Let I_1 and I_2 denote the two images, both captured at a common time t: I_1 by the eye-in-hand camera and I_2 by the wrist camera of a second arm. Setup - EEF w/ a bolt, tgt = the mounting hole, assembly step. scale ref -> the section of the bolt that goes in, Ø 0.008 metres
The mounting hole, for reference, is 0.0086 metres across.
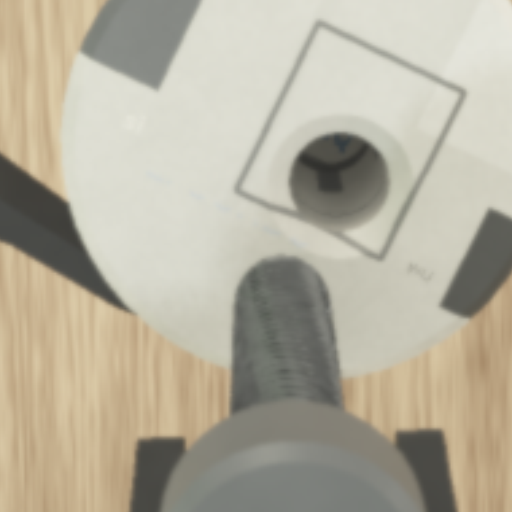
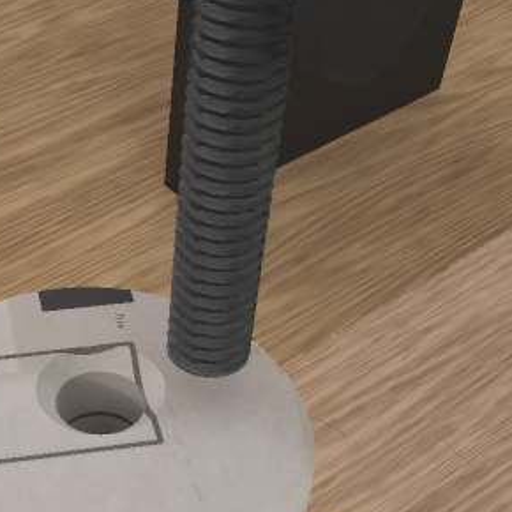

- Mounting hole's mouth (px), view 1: (340,186)
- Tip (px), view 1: (282,299)
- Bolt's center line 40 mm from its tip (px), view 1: (291,498)
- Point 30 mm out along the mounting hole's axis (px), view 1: (359,282)
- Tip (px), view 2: (207,351)
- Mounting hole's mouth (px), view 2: (100,388)
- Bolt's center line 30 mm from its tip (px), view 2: (240,57)
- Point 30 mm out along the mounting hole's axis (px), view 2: (104,108)
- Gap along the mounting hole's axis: 4 mm
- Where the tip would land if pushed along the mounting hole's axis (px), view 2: (204,380)
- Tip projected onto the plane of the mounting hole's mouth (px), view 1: (281,288)
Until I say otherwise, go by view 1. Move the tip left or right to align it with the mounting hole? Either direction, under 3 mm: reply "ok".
Right
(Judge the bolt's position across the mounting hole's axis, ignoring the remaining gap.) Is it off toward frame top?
No
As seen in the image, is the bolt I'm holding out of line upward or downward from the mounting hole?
downward
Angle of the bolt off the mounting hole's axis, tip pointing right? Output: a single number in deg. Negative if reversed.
0
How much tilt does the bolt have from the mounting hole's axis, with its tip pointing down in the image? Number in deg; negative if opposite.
-1
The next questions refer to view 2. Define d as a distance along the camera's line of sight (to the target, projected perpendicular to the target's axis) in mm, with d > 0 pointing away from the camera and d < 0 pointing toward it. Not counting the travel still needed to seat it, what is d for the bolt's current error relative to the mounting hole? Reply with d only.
2
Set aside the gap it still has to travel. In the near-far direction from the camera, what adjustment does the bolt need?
Move it nearer the camera.
